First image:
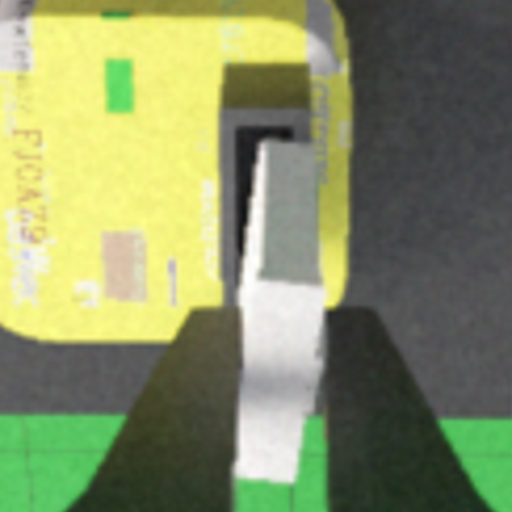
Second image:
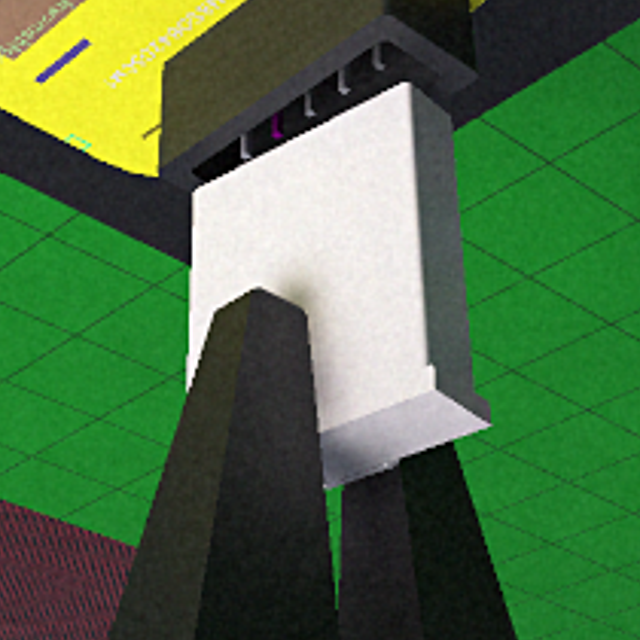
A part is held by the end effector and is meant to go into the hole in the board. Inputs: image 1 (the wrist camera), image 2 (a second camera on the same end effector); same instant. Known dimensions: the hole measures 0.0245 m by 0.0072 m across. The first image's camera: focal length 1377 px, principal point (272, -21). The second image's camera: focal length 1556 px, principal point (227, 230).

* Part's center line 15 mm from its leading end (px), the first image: (276, 299)

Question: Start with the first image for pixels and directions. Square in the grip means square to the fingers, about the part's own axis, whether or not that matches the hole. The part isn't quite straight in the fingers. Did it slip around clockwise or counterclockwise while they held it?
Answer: It slipped around clockwise, 7 degrees.

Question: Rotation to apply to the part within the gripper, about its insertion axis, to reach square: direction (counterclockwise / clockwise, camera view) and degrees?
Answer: counterclockwise, 7°
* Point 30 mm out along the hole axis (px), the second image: (317, 435)

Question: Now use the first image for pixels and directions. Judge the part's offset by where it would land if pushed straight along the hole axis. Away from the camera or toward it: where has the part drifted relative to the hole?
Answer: Away from it

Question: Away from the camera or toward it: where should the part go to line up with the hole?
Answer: Toward it
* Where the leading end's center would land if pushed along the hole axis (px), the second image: (317, 139)
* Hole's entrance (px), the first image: (264, 211)
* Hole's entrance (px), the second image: (310, 126)
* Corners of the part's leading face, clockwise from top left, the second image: (190, 189), (407, 77), (454, 117), (239, 222)
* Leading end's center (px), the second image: (318, 154)
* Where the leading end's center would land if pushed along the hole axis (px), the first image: (278, 217)

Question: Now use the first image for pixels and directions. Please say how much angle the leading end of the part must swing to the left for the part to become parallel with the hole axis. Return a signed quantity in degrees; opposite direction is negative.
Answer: 0
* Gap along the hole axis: 2 mm
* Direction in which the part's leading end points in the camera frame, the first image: [0.02, -0.40, 0.92]
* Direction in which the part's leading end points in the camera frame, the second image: [0.02, -0.82, 0.57]
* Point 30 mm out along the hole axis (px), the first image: (259, 371)
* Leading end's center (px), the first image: (278, 225)
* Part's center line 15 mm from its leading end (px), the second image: (321, 299)

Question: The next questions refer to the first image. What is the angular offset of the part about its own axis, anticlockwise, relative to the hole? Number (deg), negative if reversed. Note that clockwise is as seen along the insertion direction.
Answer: -7

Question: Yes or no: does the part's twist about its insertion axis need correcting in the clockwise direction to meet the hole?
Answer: No
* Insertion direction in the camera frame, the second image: [0.01, -0.82, 0.57]
